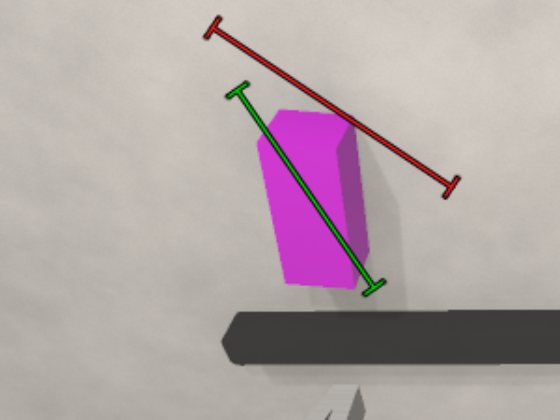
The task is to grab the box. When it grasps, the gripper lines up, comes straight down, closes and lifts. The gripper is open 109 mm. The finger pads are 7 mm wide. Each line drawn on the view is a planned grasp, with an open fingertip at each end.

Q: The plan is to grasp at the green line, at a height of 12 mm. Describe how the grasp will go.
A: It's held firmly, and lifts cleanly.
